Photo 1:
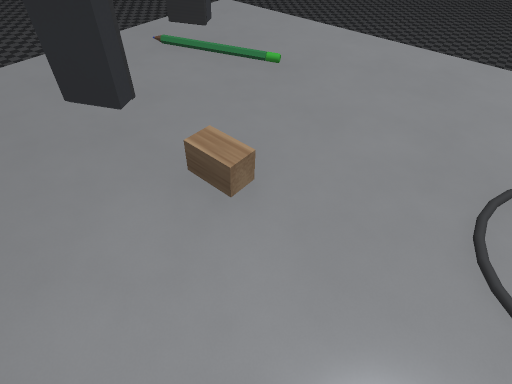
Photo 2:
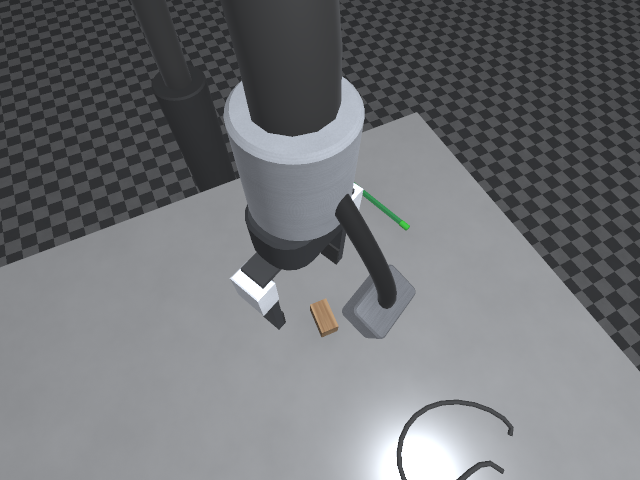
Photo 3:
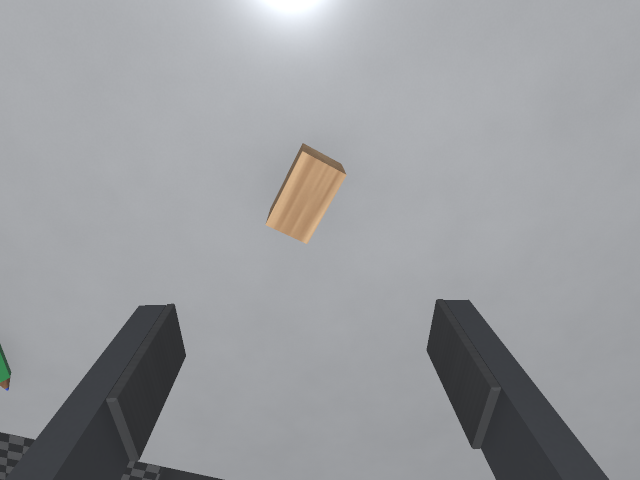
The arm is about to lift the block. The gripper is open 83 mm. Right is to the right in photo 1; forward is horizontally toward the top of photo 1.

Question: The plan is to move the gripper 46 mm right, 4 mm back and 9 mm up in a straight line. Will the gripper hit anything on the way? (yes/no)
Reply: no
